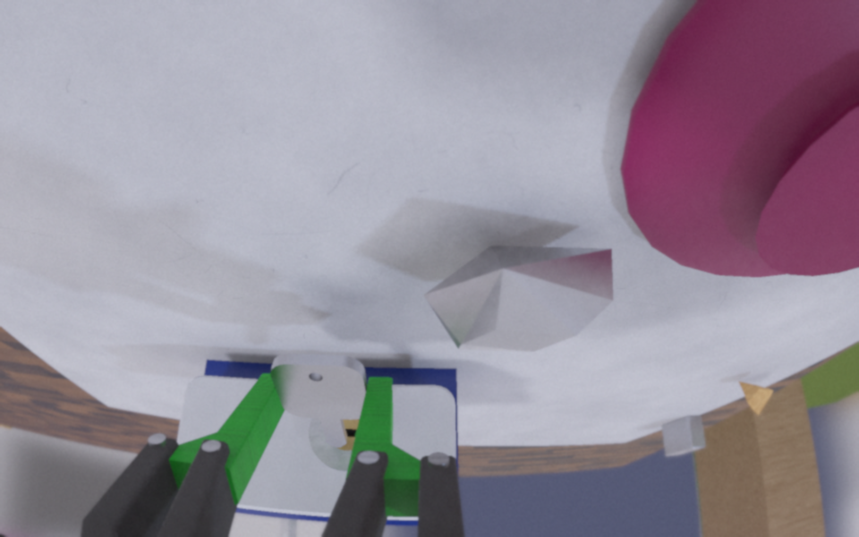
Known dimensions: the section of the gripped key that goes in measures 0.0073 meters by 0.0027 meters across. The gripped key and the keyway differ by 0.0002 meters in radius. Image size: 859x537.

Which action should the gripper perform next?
Swing the gripped key's rear end 20 degrees toward the bottom of the picture, pivoting on its tip. Move the gripped key 2 mm to the right and 6 mm toward the top of the picture. Then slide it straight in.
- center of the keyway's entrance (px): (346, 432)
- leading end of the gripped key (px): (337, 443)
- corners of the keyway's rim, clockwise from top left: (336, 428), (357, 429), (357, 437), (336, 436)
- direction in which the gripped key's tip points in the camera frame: [0.00, 0.77, 0.64]
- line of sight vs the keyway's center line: 13 degrees
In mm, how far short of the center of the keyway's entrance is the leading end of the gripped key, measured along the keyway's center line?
Unclear from nearly end-on: about 0 to 19 mm. A side view would settle it.
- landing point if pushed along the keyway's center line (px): (341, 447)
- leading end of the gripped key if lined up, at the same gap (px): (343, 428)
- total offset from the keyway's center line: 6 mm
